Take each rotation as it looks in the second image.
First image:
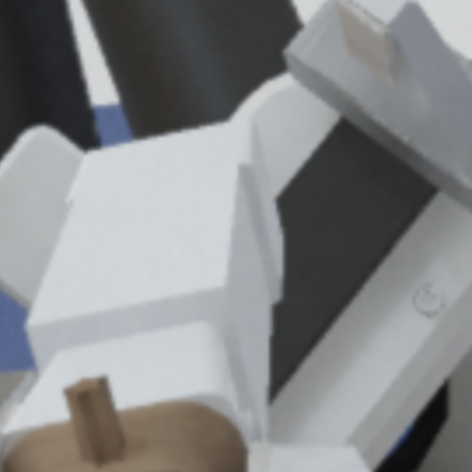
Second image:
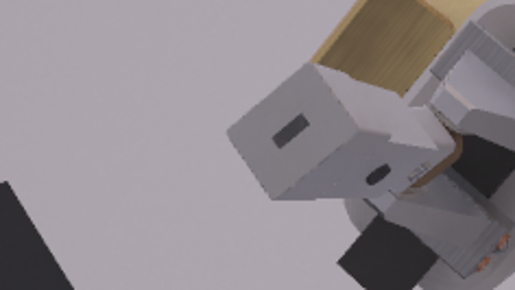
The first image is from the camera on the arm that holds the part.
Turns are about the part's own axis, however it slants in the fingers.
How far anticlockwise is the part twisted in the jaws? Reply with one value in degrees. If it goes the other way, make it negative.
-12
